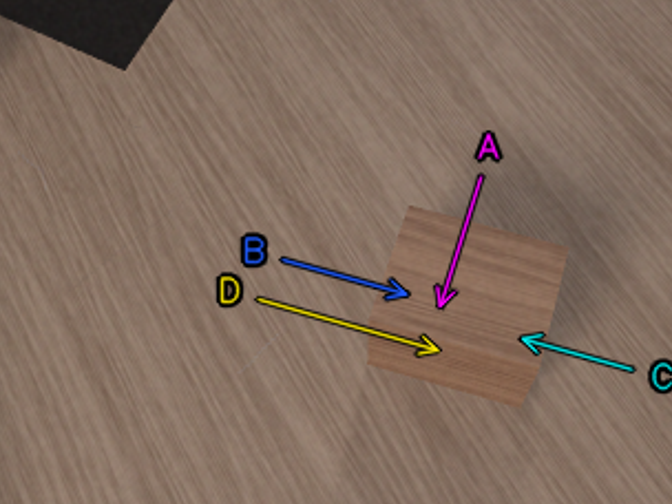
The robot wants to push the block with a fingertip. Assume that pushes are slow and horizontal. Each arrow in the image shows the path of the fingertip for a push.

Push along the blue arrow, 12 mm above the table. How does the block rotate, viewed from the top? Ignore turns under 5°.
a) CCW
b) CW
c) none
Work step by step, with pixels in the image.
The push goes from (282, 259) to (405, 294).
In the image, it goes mostly right.
The center of mass is at (465, 307).
The push's line passes through the center of mass.
Pushing right, through the center of mass, slides it with almost no turn.
Answer: c
